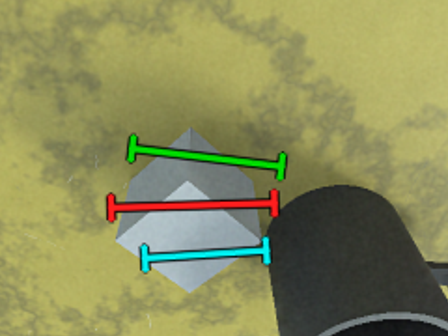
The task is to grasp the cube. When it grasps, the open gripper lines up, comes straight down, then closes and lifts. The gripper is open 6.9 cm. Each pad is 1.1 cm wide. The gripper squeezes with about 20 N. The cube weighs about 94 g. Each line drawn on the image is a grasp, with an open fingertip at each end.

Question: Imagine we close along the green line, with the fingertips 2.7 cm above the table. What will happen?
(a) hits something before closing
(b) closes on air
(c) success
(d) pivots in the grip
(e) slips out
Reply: e
